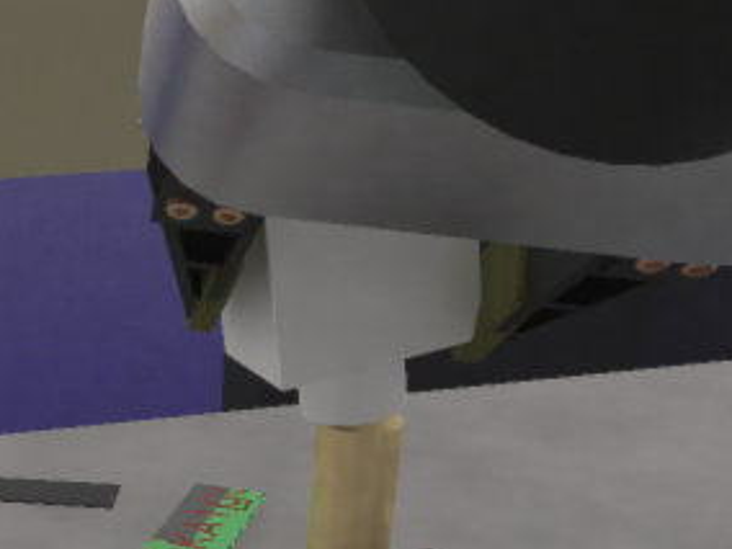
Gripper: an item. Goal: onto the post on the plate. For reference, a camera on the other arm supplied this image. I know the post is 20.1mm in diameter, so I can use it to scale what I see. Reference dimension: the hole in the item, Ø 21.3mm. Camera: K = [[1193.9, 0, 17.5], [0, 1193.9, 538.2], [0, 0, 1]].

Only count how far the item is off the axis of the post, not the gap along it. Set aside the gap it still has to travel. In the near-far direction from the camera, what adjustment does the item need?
Move it farther from the camera.
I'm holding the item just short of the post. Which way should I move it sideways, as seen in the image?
Right.
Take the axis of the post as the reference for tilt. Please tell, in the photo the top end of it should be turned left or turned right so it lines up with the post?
right
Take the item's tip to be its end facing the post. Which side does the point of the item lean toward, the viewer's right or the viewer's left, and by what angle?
The viewer's right, 9°
